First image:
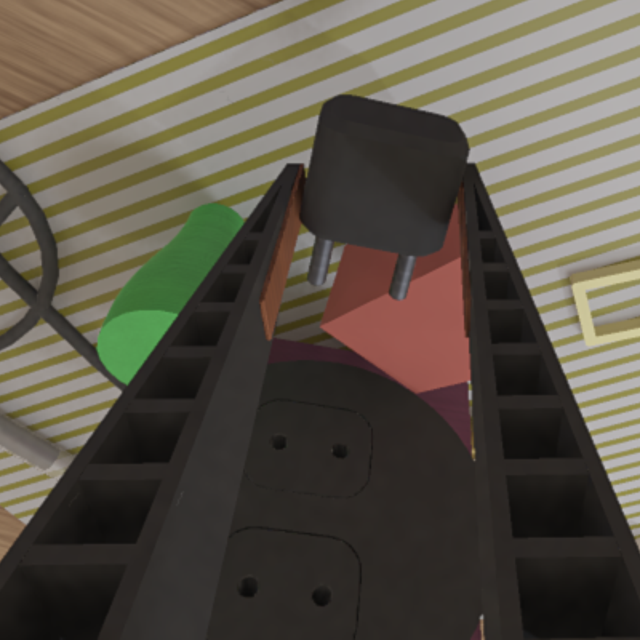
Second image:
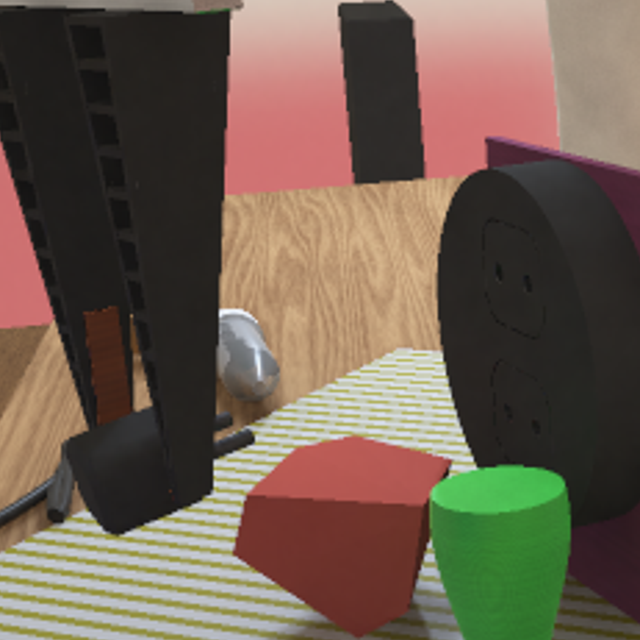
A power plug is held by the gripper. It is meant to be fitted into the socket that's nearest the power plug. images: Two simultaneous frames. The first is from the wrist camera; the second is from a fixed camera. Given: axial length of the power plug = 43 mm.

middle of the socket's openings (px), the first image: [310, 446]
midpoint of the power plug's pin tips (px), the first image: [356, 289]
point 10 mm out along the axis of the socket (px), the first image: [315, 426]
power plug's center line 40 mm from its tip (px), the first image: [394, 129]
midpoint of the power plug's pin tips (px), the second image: [241, 426]
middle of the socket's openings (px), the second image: [521, 420]
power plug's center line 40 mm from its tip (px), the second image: [95, 485]
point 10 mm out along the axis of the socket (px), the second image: [490, 427]
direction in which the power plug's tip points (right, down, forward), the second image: [0.84, -0.35, 0.42]
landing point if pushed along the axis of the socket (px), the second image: [519, 371]
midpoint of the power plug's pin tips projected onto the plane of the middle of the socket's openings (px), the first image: [301, 490]
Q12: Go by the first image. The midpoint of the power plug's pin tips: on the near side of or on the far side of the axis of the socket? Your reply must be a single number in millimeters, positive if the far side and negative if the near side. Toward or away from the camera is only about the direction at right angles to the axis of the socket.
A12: -14.7
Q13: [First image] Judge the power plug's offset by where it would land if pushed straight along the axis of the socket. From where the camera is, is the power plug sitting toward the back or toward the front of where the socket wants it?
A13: front
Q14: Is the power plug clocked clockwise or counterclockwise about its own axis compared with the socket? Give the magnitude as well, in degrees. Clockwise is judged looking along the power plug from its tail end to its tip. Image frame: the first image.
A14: 0°
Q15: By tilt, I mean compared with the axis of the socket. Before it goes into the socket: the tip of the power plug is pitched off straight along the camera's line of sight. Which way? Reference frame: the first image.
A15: Toward the lens
